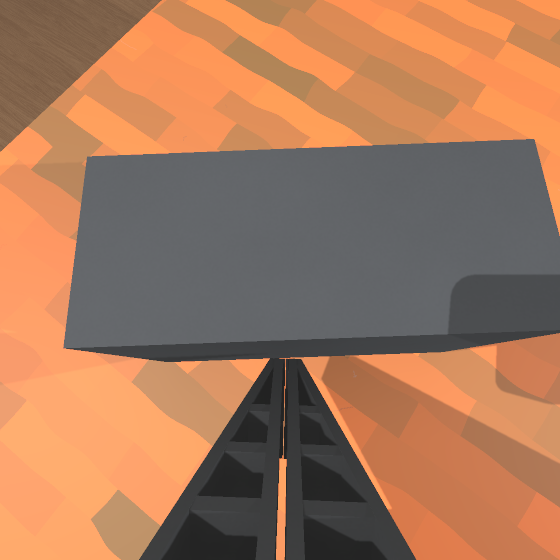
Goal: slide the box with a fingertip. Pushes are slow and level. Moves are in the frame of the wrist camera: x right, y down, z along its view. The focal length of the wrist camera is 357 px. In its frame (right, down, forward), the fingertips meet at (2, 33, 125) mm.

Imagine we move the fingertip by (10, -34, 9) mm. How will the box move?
It slides along with almost no turn.

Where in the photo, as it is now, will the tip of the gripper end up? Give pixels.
(311, 276)

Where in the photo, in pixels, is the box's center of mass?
(306, 277)
